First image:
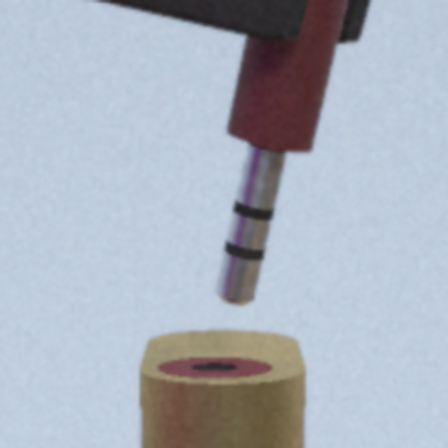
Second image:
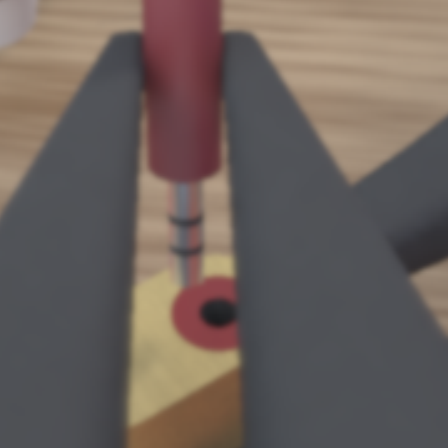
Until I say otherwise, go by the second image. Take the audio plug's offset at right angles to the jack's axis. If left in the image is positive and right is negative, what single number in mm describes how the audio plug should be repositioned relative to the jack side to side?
-3.3 mm
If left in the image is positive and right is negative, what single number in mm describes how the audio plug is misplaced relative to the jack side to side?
+3.3 mm
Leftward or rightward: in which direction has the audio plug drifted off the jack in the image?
Leftward
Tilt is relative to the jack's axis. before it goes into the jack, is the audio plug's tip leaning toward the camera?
yes
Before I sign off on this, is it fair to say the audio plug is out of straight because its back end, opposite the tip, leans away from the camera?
Yes
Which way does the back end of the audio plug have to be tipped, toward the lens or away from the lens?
Toward the lens
